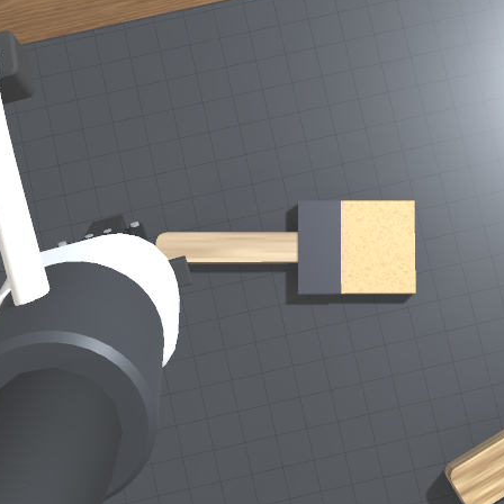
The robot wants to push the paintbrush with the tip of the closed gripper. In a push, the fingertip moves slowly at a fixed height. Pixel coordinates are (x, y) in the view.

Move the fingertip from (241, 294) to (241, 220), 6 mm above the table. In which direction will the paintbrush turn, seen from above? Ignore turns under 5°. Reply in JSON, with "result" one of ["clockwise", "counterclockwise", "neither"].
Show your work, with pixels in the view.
In the view, it goes mostly up.
The center of mass is at (312, 247).
The push's line passes left of the center of mass.
Pushing up, left of the center of mass, turns it clockwise.
Answer: {"result": "clockwise"}
